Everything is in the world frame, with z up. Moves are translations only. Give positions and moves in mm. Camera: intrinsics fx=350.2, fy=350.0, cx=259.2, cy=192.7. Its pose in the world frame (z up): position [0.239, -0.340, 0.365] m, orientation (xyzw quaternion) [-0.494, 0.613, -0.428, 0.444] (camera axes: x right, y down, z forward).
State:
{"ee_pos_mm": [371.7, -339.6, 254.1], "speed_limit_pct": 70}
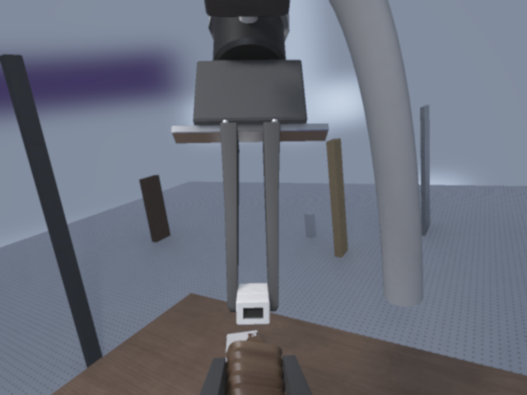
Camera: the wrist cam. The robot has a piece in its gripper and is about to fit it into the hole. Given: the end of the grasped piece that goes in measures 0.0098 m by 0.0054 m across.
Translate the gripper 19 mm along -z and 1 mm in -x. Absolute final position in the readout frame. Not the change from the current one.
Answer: [370.7, -339.6, 235.1]

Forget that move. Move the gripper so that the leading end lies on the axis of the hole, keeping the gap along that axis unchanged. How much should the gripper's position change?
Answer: [0.3, -0.2, 4.1]
